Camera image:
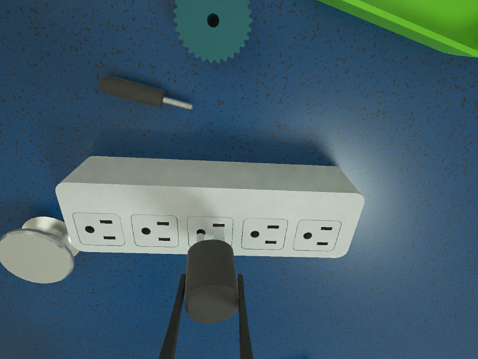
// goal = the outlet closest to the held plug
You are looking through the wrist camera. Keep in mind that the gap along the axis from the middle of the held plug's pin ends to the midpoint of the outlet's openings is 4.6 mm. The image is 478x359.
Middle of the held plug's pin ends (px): (209, 235)
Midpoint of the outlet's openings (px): (210, 233)
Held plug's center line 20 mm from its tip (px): (210, 261)
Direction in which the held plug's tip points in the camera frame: [-0.11, -0.56, 0.82]
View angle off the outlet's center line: 40°
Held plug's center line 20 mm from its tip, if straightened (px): (207, 259)
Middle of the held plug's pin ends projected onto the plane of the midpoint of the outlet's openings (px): (210, 230)
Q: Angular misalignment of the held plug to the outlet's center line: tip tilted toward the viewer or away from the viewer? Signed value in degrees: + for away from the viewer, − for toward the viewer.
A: -5
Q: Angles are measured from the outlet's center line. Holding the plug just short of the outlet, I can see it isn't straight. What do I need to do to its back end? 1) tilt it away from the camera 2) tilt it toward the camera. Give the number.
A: 2
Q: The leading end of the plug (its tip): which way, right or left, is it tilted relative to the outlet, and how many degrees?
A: Left, 5°
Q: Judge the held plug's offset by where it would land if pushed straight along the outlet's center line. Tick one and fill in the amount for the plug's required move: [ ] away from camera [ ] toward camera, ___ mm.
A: Away from camera, 2.2 mm
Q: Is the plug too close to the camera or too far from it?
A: Too close
